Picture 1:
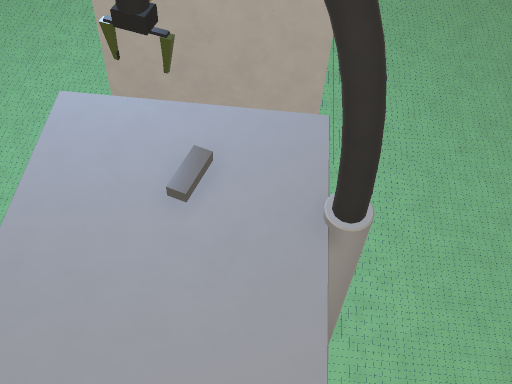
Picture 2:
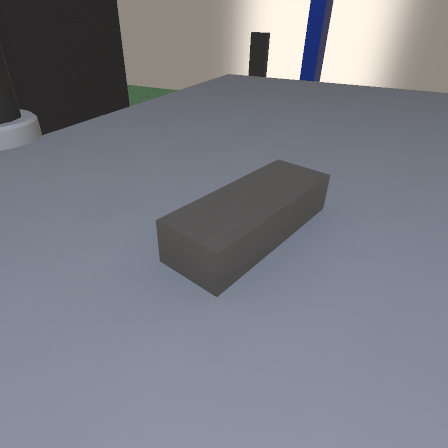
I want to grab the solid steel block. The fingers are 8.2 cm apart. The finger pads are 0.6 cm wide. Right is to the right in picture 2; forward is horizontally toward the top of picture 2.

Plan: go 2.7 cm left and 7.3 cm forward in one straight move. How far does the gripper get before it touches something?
All the way
